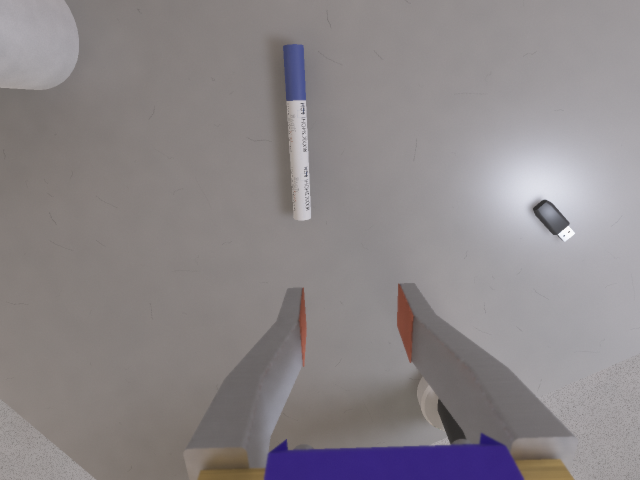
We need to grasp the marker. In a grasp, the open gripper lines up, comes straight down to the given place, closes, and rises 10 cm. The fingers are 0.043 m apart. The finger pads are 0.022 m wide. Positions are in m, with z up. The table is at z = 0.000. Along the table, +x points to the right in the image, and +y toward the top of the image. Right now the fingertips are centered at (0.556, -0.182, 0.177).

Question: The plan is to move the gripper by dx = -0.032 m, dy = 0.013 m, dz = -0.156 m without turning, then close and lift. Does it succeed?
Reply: No

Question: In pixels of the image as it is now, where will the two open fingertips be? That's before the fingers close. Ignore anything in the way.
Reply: (275, 200) and (325, 198)

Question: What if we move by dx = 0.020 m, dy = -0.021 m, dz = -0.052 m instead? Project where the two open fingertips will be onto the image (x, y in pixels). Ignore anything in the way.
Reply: (342, 294) and (411, 291)

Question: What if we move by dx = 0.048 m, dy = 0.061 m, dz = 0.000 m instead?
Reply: (419, 179) and (525, 174)

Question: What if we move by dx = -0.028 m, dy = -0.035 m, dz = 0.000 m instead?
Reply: (249, 369) and (335, 366)

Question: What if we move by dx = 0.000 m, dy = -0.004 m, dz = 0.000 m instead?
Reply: (306, 316) and (397, 312)
